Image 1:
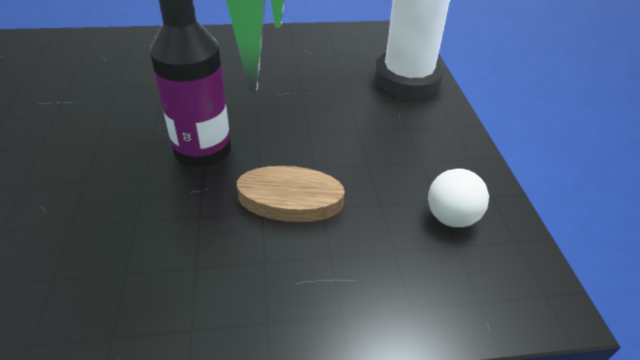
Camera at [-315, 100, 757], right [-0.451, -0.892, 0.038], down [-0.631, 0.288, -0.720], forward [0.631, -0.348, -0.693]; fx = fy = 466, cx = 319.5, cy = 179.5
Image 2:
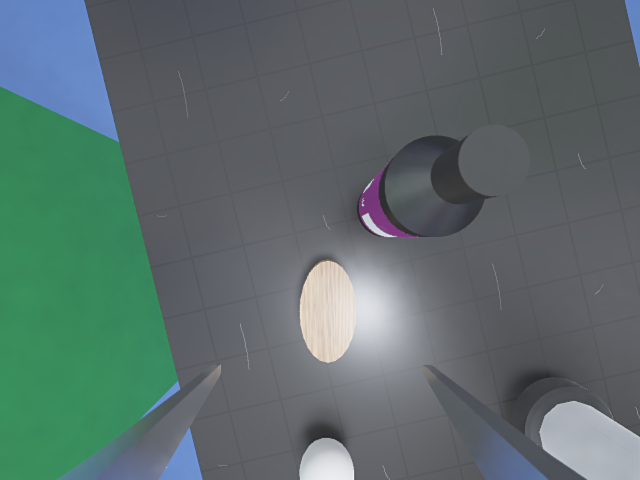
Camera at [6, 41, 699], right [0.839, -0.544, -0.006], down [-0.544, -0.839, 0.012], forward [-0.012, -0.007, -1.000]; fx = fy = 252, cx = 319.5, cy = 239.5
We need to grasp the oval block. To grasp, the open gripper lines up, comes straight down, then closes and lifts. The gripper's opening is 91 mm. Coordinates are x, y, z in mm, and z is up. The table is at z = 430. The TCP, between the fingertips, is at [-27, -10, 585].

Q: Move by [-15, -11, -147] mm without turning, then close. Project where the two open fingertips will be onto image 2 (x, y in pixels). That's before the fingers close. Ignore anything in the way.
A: [271, 310] and [359, 310]

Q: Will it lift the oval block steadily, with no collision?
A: Yes.
